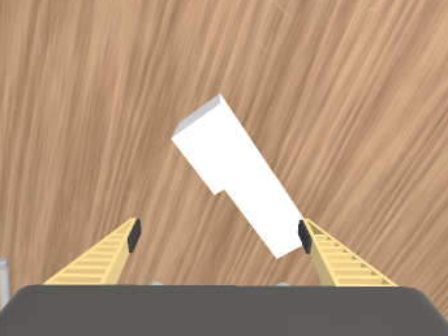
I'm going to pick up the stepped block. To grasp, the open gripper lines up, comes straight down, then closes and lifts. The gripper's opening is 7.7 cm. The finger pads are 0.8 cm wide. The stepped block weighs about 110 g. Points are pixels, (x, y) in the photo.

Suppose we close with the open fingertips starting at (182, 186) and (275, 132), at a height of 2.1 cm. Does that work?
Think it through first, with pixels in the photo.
Way in: clear.
The fingers overlap it by 2.6 cm from their tips.
Width at the pads: 3.6 cm
Once gripped, the pads press on it head-on.
Weight: about 110 g
Center of mass: (237, 168), 1.0 cm horizontally from the middle of where it's gripped
The pads can hold that.
Answer: Yes
